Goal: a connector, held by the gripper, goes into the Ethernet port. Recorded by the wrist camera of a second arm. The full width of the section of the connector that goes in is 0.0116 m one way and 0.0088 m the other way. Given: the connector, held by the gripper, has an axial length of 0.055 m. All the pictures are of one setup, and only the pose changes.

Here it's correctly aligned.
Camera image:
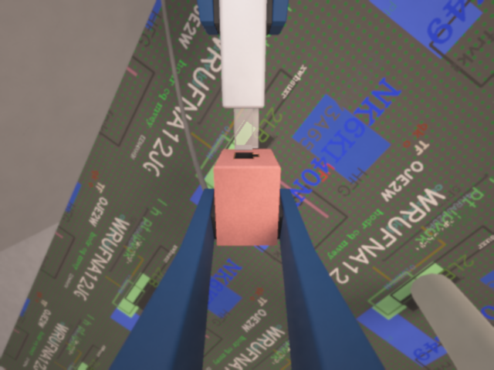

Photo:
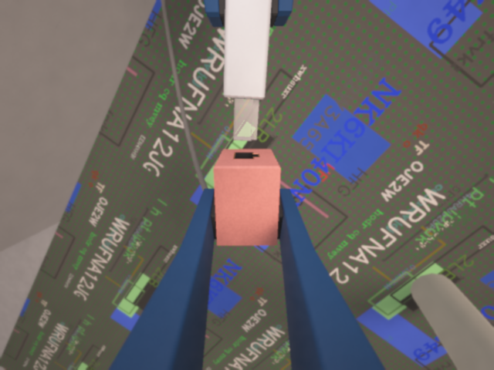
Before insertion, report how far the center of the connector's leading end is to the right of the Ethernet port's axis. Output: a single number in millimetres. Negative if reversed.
-1

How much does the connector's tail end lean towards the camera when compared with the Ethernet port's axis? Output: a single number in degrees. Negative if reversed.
0

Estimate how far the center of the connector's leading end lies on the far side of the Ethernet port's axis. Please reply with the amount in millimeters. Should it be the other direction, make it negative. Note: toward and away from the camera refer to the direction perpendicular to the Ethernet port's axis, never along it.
+2
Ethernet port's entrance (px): (243, 155)
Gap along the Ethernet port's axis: 6 mm

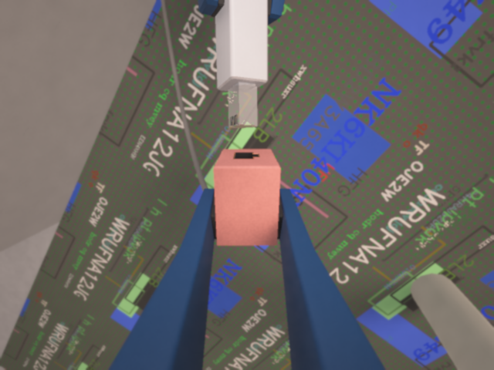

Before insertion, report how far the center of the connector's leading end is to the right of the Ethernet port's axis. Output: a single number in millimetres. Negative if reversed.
-1

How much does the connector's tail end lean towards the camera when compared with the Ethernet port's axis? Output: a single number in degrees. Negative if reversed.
-11

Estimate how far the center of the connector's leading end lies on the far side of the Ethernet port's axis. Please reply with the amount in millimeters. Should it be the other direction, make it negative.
+2
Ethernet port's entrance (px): (243, 155)
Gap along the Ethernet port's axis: 11 mm

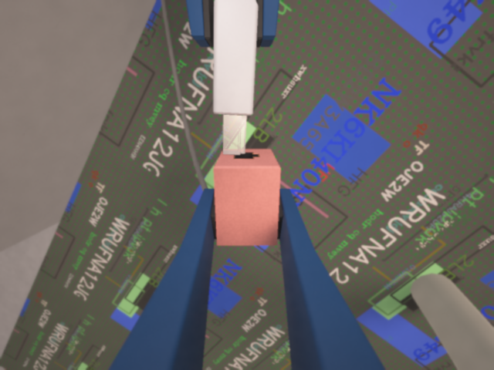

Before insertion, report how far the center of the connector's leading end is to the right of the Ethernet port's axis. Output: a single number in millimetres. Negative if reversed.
-5

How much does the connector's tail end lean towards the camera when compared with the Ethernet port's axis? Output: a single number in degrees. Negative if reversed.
-3

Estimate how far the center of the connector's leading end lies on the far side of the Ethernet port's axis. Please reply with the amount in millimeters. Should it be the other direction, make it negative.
+3
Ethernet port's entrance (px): (243, 155)
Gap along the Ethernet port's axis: 1 mm

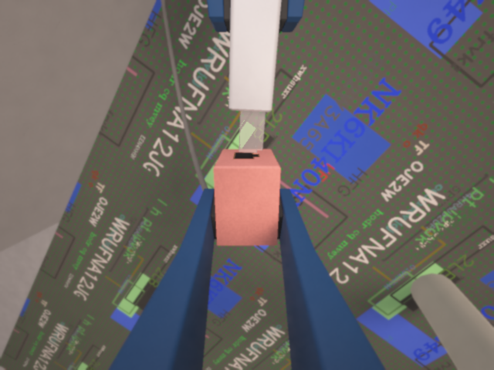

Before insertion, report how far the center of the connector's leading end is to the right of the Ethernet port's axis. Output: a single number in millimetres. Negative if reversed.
+2

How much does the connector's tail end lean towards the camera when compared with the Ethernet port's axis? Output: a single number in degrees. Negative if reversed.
+5

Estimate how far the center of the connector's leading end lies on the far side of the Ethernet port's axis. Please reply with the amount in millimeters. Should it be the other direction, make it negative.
-2
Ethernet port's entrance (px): (243, 155)
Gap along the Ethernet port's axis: 3 mm

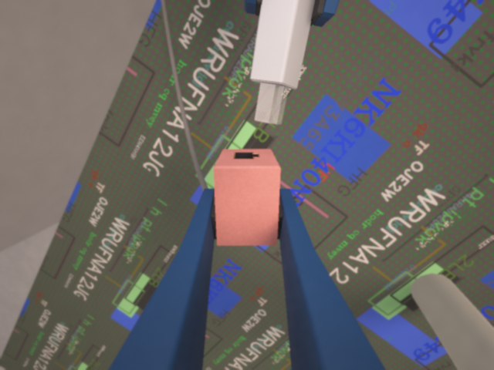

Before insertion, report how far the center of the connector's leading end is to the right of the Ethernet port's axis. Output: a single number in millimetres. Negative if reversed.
+10

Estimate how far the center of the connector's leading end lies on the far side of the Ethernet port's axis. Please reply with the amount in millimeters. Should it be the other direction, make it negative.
+13
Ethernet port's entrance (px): (243, 155)
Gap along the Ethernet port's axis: 12 mm

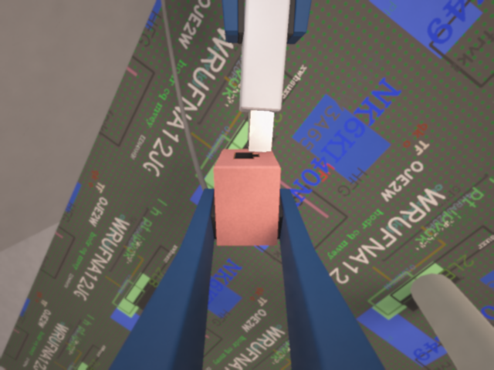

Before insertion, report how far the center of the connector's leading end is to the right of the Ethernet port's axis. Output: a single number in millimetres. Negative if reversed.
+5

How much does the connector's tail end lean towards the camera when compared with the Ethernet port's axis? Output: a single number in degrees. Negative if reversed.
-6

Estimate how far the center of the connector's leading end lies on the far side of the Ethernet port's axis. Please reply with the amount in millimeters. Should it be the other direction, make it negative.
+1
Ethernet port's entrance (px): (243, 155)
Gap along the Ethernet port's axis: 2 mm

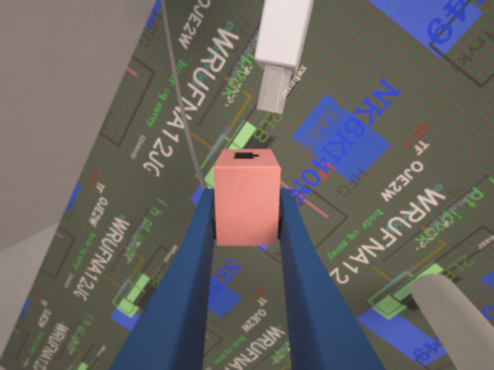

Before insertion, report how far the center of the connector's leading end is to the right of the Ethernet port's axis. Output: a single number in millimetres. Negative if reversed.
+9

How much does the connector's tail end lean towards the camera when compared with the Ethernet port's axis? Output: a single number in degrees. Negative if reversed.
-1

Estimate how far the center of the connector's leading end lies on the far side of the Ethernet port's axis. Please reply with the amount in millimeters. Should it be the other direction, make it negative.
+2
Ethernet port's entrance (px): (243, 155)
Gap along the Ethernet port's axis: 17 mm
